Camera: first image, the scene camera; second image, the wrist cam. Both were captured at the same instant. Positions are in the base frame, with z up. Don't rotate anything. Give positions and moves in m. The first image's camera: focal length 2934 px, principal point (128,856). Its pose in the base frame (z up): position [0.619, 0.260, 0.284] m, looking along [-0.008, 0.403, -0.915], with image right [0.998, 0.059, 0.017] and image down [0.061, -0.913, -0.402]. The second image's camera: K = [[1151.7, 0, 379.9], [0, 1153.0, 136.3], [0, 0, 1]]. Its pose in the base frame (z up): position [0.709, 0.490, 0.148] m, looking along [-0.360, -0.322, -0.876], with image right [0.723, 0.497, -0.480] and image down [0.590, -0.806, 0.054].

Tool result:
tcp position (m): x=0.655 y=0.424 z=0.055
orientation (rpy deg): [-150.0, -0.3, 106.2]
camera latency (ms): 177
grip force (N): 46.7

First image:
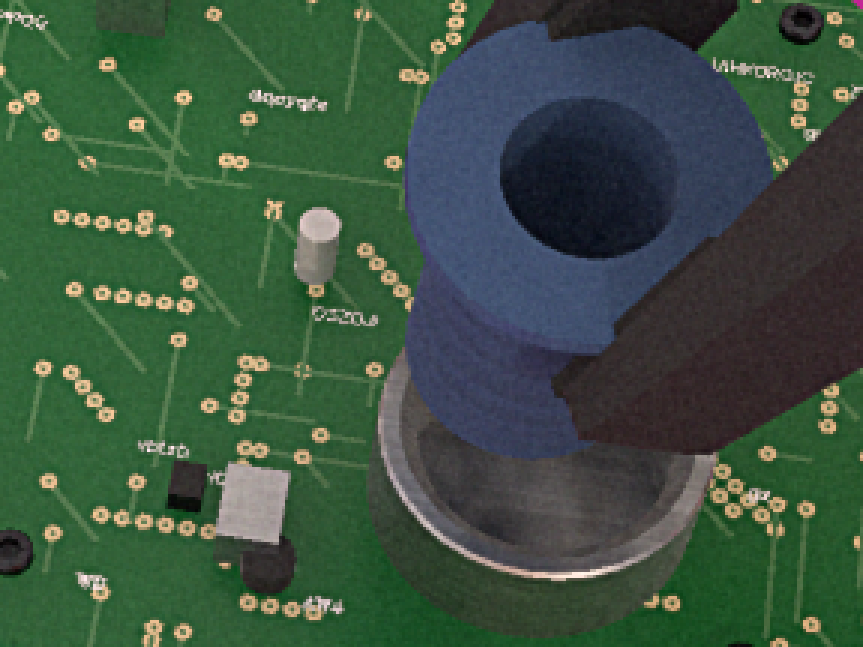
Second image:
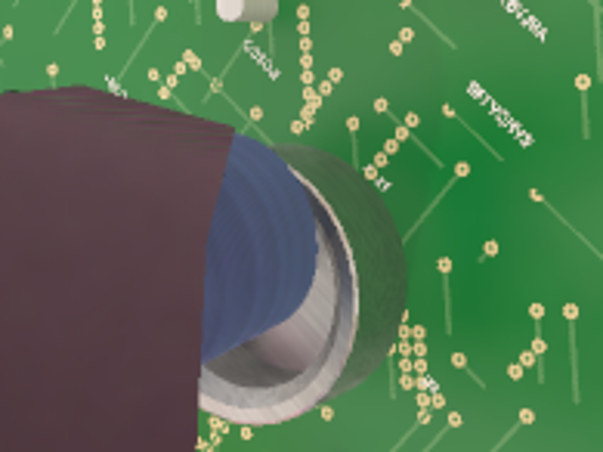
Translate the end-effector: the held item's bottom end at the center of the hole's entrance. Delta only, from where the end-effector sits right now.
x=0.003 y=-0.007 z=-0.003
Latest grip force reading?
46.7 N
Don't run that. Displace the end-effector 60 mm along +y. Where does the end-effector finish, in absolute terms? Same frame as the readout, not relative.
x=0.655 y=0.484 z=0.055
